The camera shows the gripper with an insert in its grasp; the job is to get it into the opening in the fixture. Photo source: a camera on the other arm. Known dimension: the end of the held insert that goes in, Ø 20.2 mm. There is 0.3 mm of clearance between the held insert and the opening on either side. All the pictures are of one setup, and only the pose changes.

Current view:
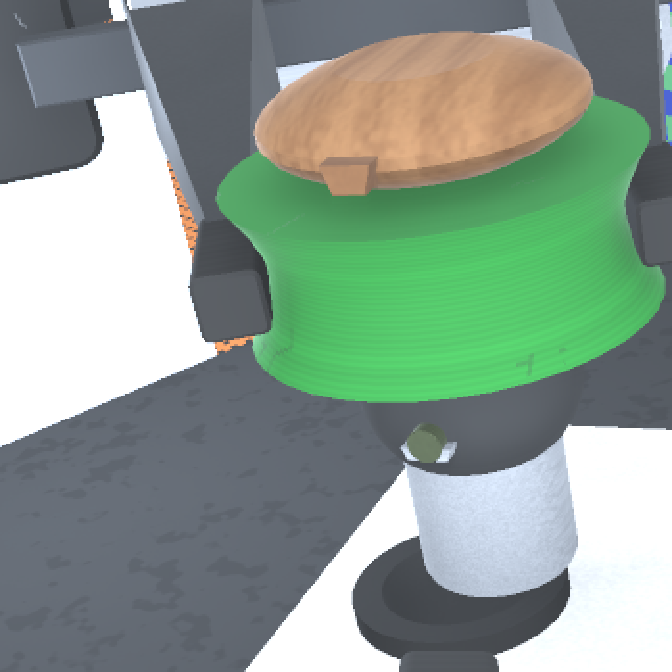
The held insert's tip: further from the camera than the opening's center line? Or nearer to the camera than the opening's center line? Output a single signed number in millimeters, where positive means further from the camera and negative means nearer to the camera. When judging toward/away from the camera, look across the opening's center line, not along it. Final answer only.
+0.4

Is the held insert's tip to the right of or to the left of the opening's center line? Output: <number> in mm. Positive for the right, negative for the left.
+6.1

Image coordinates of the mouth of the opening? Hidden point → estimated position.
[459, 579]

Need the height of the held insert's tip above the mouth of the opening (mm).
2.1 mm

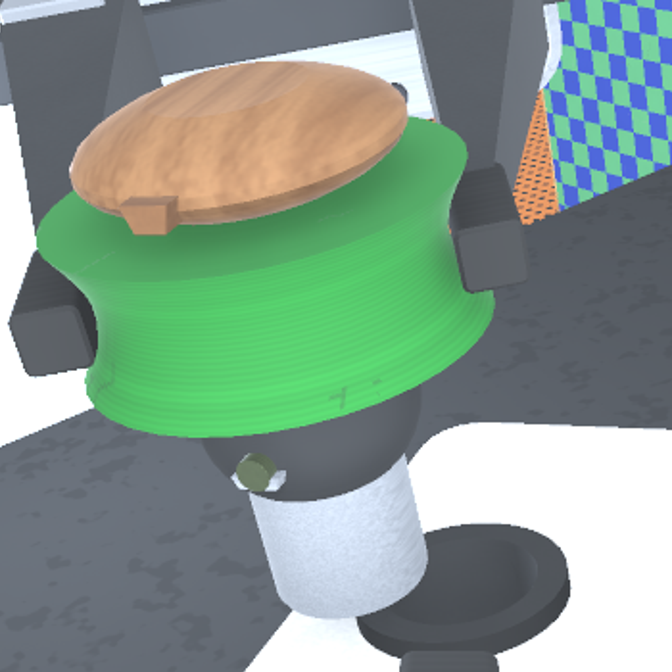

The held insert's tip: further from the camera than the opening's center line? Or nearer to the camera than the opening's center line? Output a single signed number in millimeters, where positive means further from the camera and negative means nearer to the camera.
+3.7

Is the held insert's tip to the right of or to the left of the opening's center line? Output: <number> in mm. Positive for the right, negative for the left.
-13.4

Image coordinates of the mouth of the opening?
[459, 579]

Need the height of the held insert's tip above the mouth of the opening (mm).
1.7 mm

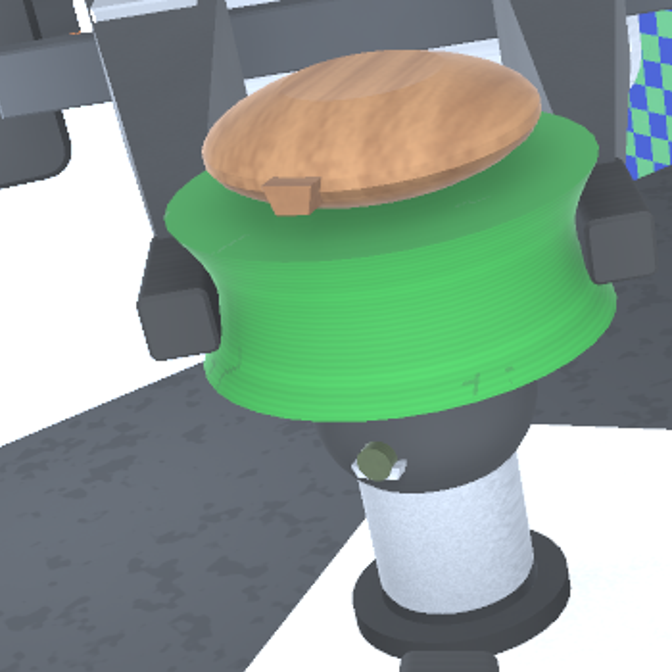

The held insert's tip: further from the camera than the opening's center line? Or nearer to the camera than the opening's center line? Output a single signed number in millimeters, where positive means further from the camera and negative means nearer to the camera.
0.0

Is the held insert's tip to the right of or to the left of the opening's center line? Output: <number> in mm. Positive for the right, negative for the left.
0.0

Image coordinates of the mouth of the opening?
[459, 579]

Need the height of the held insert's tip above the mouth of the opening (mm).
1.2 mm

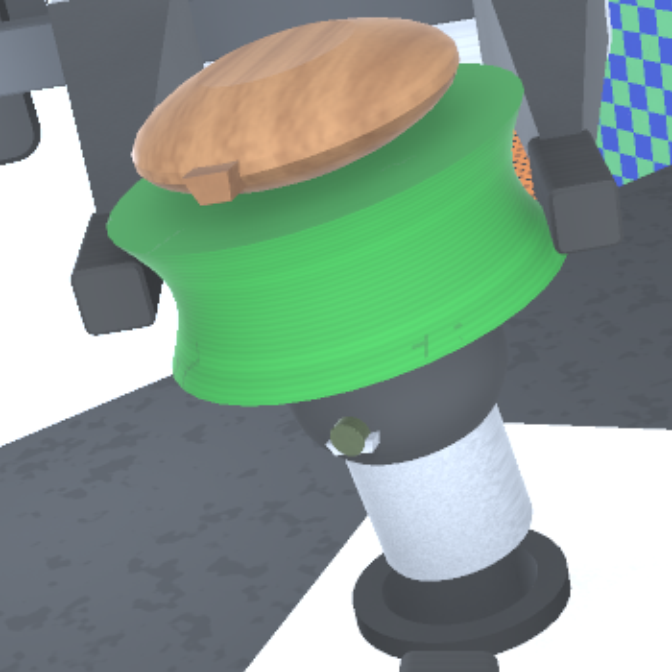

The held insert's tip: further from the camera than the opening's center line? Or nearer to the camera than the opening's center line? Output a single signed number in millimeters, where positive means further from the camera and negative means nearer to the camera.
+1.9

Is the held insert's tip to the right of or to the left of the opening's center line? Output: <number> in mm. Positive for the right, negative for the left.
+1.2

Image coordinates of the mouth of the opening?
[459, 579]

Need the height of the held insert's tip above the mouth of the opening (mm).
5.3 mm

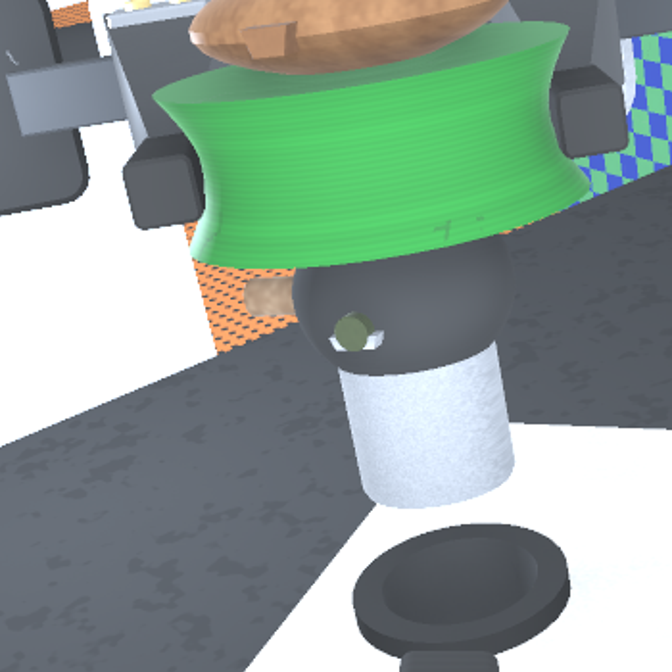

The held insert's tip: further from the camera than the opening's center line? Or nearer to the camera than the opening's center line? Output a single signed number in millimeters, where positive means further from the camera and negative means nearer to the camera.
+7.2

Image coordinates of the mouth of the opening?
[459, 579]

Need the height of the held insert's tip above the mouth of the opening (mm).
11.2 mm

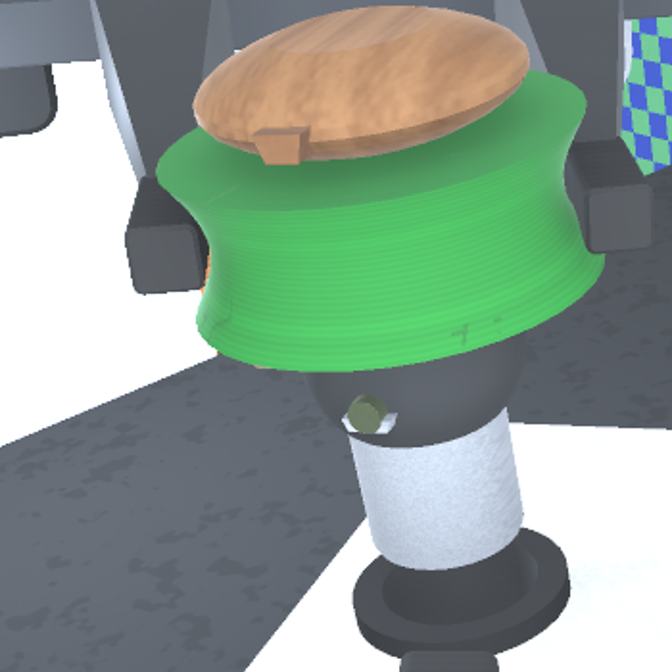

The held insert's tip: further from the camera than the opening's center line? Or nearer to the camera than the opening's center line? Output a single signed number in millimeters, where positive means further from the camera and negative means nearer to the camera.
+4.3

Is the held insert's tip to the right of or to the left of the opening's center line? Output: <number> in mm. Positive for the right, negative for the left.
-0.2

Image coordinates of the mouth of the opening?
[459, 579]

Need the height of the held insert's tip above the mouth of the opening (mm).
5.2 mm

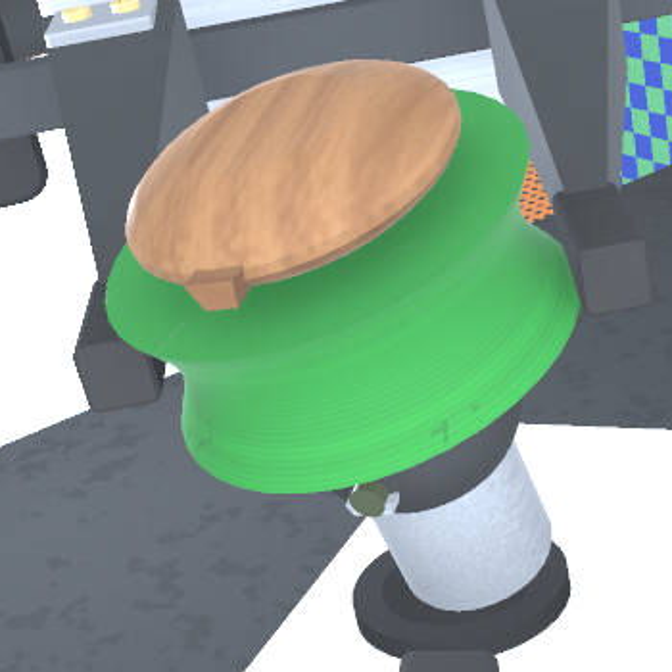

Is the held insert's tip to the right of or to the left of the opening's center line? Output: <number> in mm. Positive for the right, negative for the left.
+3.3

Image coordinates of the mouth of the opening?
[459, 579]

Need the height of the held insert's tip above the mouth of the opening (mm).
3.0 mm

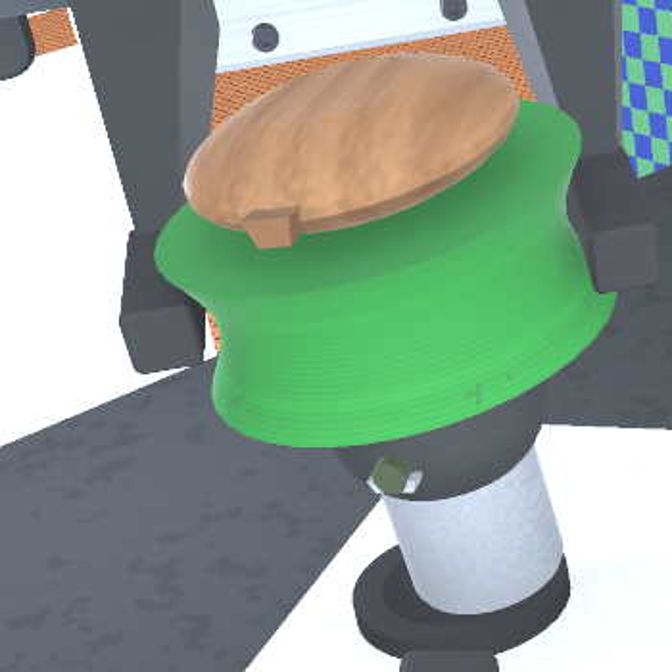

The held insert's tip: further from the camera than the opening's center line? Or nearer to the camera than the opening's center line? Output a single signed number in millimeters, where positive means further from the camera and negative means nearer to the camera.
-0.6

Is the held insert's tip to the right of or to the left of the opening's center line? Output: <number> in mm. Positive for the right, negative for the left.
+4.2

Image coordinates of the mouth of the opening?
[459, 579]

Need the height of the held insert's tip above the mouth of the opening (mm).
1.3 mm
